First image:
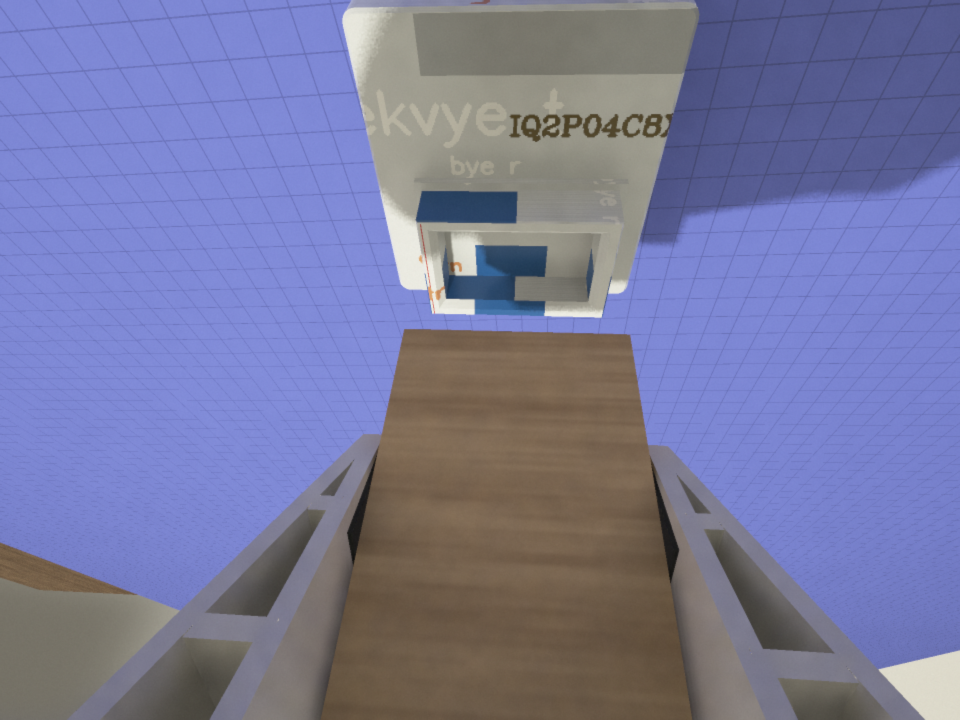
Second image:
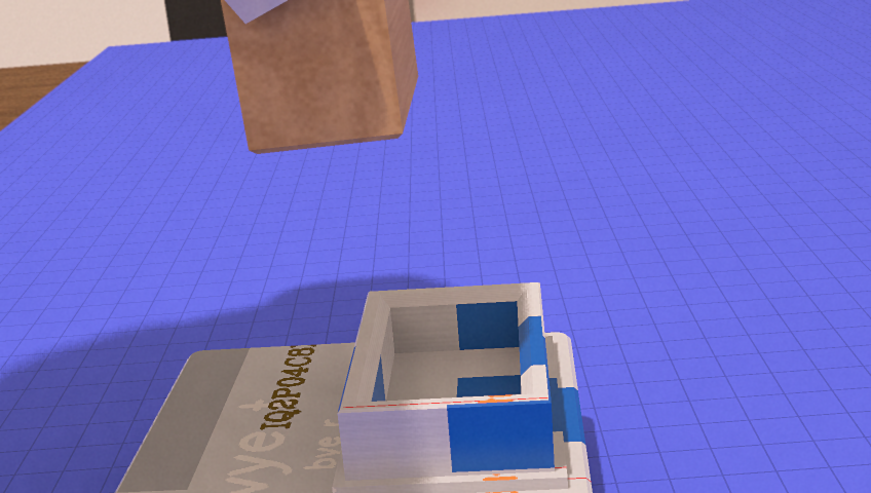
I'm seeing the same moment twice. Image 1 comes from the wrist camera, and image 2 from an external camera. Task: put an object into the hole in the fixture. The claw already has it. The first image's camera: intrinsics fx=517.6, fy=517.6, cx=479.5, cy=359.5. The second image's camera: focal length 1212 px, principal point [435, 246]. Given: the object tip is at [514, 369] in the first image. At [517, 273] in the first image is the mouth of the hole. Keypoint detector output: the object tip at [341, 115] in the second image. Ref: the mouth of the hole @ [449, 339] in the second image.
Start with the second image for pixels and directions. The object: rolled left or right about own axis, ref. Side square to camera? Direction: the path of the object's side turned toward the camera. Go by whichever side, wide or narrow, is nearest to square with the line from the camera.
left
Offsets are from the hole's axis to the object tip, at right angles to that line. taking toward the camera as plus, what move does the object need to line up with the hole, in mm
+2 mm
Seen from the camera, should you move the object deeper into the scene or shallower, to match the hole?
Shallower
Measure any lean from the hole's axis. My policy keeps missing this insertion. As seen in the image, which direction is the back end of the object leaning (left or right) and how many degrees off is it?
Left, 3 degrees
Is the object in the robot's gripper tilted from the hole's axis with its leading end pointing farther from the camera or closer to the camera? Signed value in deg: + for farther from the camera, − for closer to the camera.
0
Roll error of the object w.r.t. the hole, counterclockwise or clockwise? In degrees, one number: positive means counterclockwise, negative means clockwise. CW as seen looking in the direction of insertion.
0
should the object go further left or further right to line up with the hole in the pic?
further right
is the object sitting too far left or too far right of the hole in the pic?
too far left
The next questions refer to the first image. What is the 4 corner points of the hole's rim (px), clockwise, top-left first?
[436, 236], [601, 238], [588, 307], [445, 303]
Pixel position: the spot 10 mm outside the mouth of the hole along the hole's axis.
[516, 300]
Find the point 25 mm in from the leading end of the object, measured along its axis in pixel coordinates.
[511, 484]
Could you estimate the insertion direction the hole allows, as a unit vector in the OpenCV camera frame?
[0.06, -0.80, 0.59]
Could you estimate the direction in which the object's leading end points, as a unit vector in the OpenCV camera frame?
[0.06, -0.77, 0.63]
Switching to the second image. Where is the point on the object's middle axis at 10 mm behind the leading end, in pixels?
[332, 58]
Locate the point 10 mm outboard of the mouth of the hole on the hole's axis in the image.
[444, 288]
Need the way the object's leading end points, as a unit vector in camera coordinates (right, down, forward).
[0.13, 0.93, 0.34]
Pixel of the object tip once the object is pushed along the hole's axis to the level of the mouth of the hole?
[366, 343]
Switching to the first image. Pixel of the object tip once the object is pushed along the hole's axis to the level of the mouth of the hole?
[518, 229]
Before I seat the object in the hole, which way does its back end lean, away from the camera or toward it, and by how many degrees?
Toward the camera, by 3 degrees.
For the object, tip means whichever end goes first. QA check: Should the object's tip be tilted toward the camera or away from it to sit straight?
The tip should be tilted 3° toward the camera.
